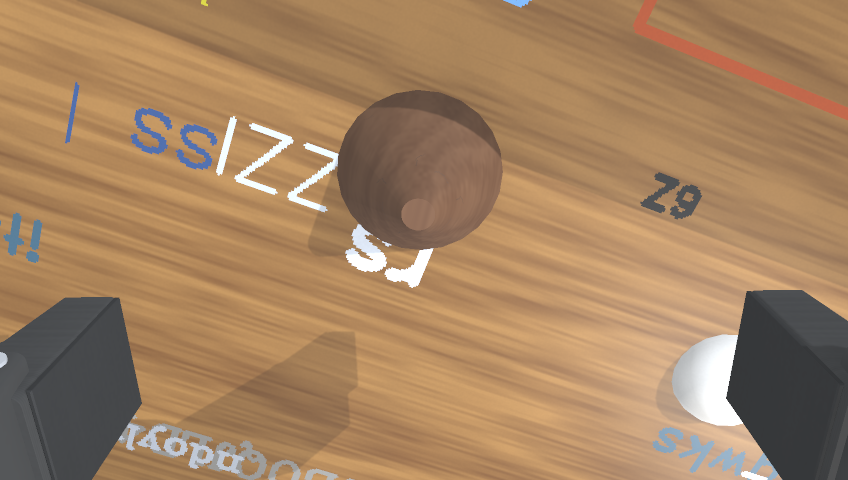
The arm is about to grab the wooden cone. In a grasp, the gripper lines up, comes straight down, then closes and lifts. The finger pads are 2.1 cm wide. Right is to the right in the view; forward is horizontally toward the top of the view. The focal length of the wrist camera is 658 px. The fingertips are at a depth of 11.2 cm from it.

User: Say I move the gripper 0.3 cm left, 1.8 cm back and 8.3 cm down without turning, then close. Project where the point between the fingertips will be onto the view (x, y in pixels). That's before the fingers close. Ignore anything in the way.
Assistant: (419, 250)

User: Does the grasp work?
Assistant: No
